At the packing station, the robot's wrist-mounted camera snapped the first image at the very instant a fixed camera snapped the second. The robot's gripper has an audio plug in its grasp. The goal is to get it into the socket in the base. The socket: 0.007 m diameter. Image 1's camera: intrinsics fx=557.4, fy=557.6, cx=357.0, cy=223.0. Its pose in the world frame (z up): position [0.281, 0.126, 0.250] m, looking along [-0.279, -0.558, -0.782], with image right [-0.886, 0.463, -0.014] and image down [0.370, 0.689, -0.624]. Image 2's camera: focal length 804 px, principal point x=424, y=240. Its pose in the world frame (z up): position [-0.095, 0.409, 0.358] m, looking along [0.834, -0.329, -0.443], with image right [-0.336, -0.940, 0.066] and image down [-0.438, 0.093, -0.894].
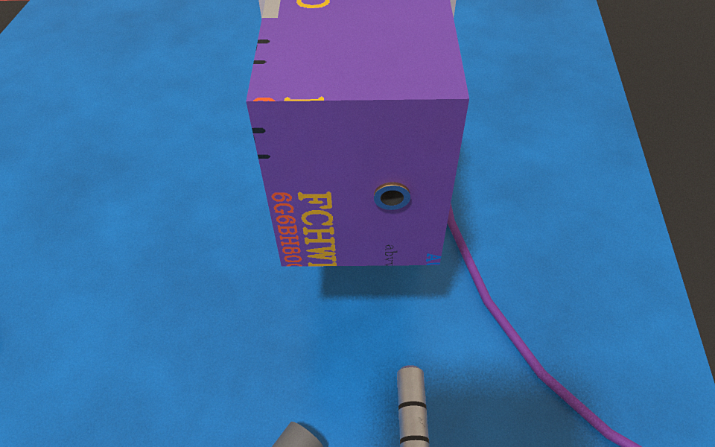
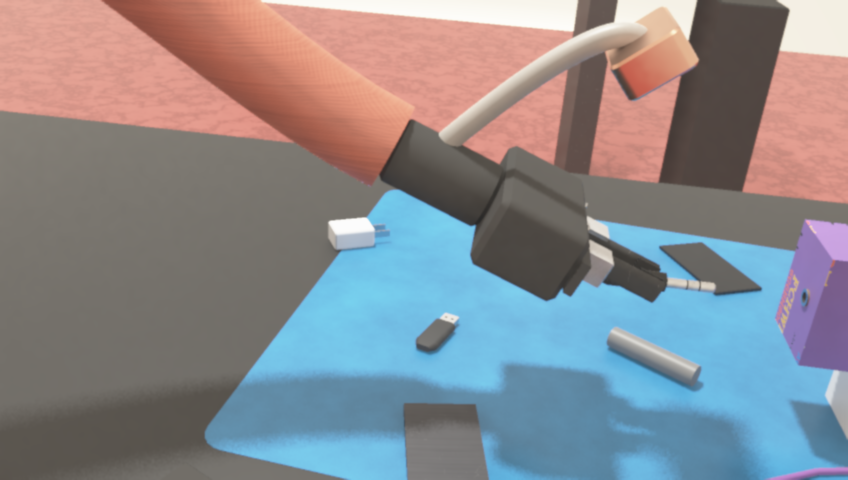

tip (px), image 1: x=409, y=369
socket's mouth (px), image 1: x=392, y=197
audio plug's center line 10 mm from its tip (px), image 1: x=412, y=410
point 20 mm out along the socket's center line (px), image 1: x=394, y=252
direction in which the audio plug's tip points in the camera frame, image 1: [0.00, -0.78, 0.62]
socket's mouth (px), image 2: x=804, y=297
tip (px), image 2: x=714, y=288
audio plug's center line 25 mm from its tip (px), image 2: x=673, y=283
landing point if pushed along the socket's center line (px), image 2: x=805, y=299
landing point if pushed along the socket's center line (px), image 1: x=399, y=198
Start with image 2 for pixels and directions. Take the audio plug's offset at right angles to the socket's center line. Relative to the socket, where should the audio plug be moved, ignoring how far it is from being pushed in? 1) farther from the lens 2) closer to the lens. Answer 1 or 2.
1
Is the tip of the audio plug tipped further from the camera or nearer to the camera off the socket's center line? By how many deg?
0 deg
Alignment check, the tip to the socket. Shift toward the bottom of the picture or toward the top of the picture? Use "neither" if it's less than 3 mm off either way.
neither
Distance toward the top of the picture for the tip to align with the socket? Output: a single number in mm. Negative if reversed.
1.3
